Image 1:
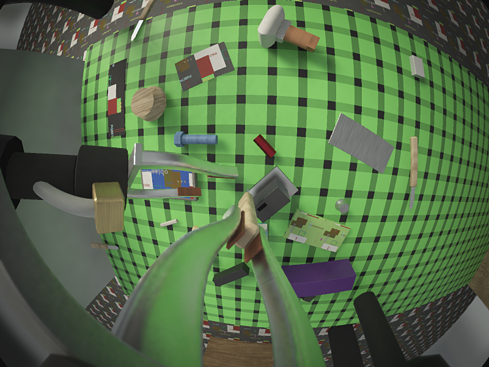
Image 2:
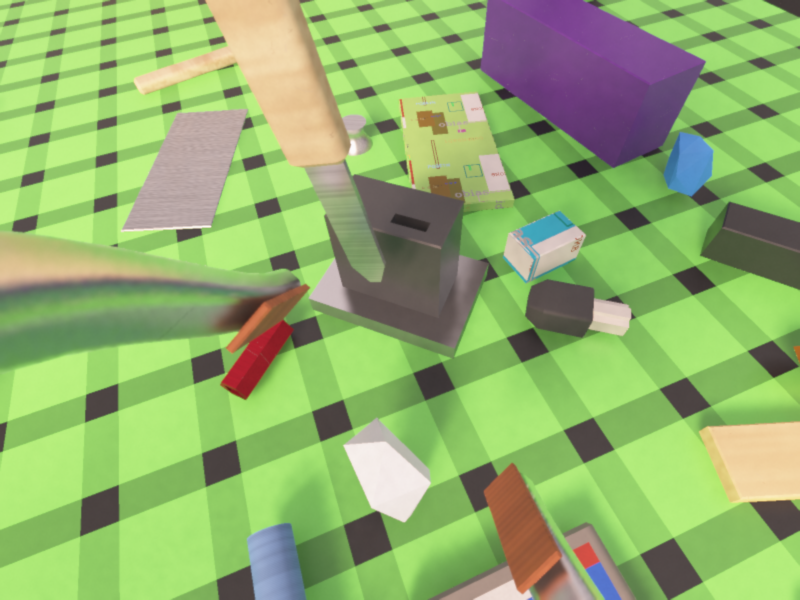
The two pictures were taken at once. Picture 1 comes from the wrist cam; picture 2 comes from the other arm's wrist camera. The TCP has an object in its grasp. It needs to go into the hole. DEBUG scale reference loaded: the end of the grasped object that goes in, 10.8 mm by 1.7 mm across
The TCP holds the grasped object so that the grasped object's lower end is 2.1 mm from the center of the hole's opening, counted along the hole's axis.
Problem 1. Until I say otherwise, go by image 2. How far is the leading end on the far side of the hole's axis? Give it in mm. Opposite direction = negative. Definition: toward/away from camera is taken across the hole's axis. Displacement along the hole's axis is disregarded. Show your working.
Image 2: leading end at (375, 280), hole at (410, 222)
Image 1: leading end at (245, 191), hole at (262, 207)
Let g be the gap along the axis, d the offset away from image 2's camera, and s the offset to the right in image 2
s ≈ -13.5 mm
In image 2 it looks -18.0 mm out along the axis: 0.71 g + 0.71 d + 0.04 s = -18.0
In image 1 it looks -22.3 mm across the axis (right is positive): 0.97 d - 0.25 s = -22.3
Solving: g = 1.9 mm, d = -26.5 mm
Answer: -26.5
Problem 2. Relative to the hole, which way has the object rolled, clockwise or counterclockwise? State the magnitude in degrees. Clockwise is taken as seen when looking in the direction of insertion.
Counterclockwise, 12°
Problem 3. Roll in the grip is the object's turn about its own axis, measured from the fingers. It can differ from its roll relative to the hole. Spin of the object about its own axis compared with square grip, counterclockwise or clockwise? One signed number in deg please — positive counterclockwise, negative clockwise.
7
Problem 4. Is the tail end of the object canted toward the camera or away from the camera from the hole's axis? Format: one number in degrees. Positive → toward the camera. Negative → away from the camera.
-4
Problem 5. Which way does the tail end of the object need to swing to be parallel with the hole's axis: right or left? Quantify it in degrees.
Right, 10°
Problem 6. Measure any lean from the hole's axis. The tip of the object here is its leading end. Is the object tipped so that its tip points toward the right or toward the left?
Its tip points toward the right.
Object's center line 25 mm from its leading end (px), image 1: (245, 195)
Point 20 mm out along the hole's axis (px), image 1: (261, 214)
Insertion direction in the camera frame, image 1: [0.13, -0.28, 0.95]
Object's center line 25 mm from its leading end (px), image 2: (350, 223)
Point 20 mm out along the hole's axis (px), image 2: (408, 178)
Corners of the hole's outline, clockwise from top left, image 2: (395, 213), (430, 222), (425, 232), (389, 222)
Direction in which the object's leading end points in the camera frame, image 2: [0.24, 0.60, 0.76]
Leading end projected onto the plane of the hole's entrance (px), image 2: (376, 284)
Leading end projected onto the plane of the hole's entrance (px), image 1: (245, 190)
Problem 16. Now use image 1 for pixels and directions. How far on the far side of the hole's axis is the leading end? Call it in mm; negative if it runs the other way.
-16.8
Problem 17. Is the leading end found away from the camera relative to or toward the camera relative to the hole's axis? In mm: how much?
Toward, 16.8 mm
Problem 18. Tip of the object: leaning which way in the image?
Left
